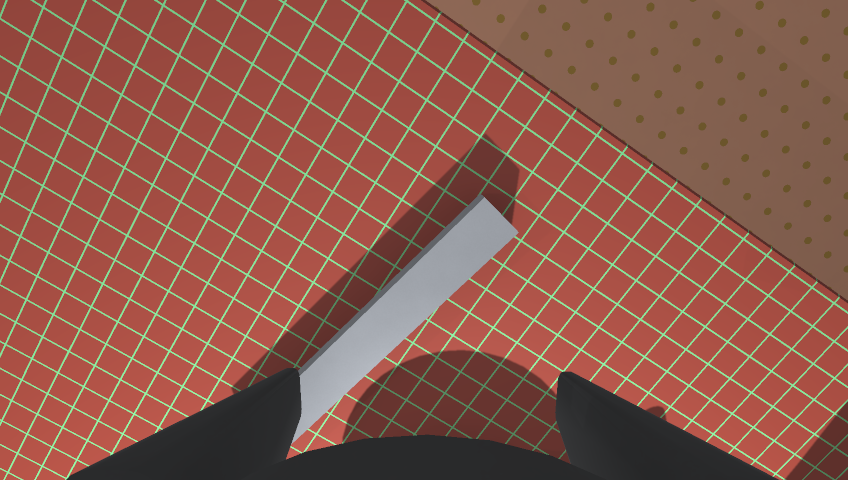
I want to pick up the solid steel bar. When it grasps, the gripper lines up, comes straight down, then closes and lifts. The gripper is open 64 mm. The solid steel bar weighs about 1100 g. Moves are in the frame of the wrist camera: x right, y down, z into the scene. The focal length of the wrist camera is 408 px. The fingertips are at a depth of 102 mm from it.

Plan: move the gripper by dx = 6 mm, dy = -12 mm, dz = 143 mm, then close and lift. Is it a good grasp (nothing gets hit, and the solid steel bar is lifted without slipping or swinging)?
No.

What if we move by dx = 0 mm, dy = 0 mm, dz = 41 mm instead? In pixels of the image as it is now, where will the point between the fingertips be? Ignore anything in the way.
(426, 349)

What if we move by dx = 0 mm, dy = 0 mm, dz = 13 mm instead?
(428, 376)

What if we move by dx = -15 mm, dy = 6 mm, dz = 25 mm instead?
(378, 384)

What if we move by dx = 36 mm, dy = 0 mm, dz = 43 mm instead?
(527, 348)

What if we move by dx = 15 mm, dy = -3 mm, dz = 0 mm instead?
(486, 381)

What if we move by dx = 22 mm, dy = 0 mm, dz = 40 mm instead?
(490, 350)

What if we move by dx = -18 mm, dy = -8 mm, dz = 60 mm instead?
(380, 316)
